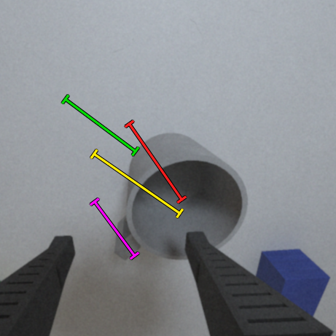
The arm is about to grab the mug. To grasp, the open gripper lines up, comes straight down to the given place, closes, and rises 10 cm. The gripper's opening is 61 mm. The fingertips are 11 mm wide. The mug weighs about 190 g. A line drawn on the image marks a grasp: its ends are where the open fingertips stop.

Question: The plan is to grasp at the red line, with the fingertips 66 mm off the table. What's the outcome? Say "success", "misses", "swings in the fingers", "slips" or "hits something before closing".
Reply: success
